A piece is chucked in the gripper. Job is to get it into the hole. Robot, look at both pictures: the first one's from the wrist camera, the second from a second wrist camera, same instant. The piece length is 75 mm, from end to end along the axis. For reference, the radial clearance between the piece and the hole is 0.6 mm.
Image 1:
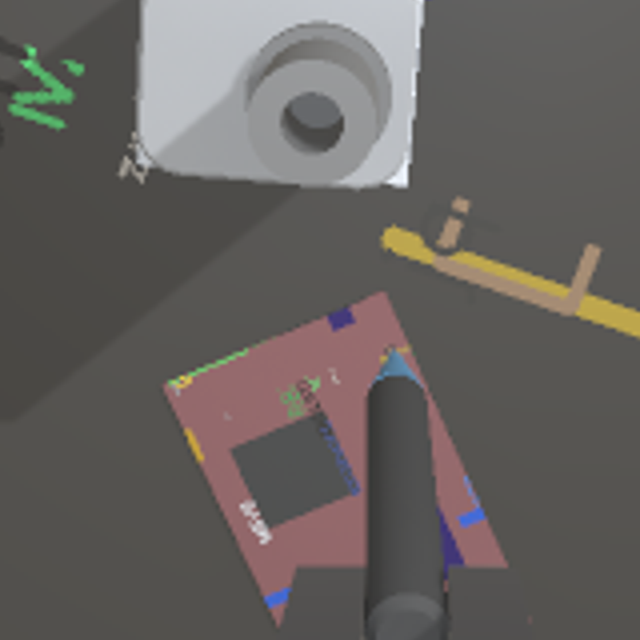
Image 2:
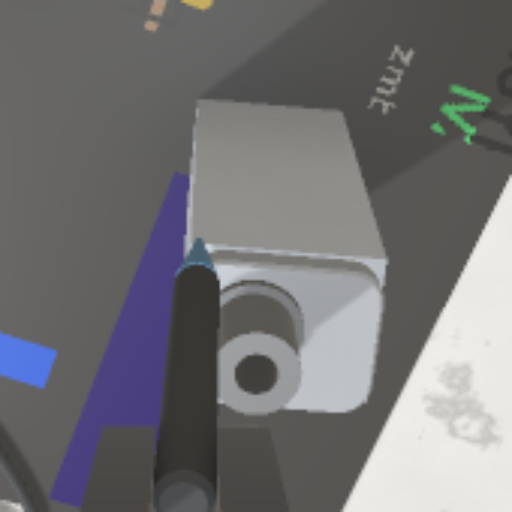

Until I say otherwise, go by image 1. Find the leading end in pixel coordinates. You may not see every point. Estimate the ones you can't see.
(394,355)
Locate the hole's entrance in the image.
(312,123)
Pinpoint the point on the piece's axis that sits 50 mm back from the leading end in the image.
(402,515)
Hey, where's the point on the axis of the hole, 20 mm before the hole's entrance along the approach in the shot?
(303,158)
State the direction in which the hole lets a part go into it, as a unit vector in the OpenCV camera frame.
[-0.02, -0.24, 0.97]
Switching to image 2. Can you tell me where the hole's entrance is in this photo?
(256,374)
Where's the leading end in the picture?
(199,241)
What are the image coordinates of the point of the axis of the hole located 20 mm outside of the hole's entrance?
(261,430)
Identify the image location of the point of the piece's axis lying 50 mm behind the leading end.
(190,389)
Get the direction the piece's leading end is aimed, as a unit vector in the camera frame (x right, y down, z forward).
[0.02, -0.31, 0.95]
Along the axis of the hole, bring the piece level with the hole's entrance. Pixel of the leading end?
(199,225)
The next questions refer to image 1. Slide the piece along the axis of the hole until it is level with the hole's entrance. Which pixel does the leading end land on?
(394,336)
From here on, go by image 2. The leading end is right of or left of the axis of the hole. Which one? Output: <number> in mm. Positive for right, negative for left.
-10
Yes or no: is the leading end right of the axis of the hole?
no
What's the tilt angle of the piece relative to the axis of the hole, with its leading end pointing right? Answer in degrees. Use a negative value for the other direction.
+1
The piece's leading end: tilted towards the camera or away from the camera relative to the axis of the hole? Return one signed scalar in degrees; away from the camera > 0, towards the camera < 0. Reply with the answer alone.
-2
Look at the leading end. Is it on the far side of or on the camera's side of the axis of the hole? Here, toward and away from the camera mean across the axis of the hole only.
camera's side
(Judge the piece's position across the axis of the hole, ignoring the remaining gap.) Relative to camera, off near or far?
Near
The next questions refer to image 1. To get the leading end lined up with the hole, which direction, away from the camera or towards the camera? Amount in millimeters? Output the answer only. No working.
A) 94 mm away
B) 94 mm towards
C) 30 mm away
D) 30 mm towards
D
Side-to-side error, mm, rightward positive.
14 mm
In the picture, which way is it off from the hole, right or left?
right
